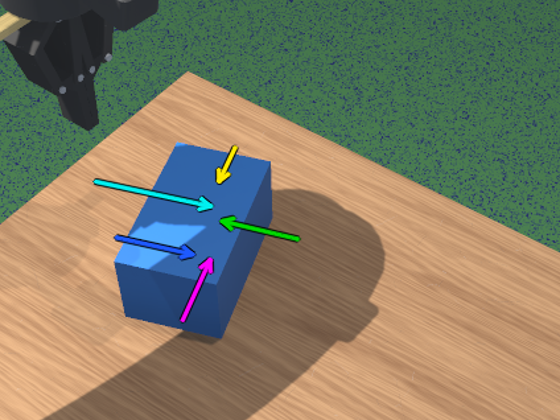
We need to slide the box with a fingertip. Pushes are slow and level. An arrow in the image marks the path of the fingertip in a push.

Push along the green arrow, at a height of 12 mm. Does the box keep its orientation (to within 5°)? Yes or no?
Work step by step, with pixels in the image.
The push goes from (297, 239) to (222, 221).
In the image, it goes mostly left.
The center of mass is at (198, 238). Projected to the push's height, it's at (200, 254).
The push's line passes above the center of mass.
Pushing left, above the center of mass, turns it counterclockwise.
Answer: No
